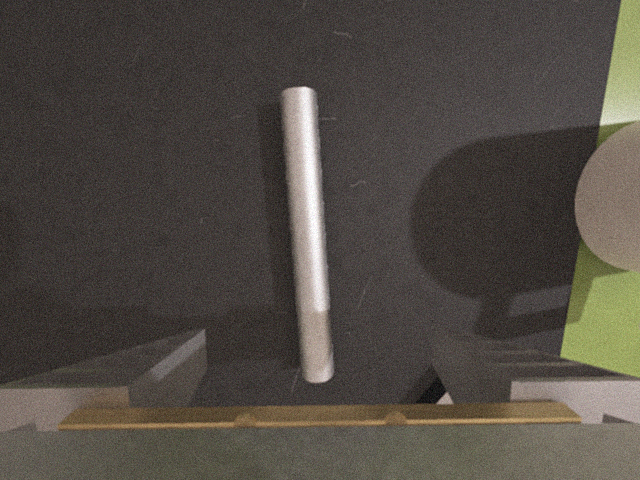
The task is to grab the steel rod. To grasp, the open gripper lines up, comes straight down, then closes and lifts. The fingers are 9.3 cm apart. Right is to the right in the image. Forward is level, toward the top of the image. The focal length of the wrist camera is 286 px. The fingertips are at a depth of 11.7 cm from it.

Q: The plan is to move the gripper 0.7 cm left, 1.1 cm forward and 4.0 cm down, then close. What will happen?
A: It's held firmly, and lifts cleanly.
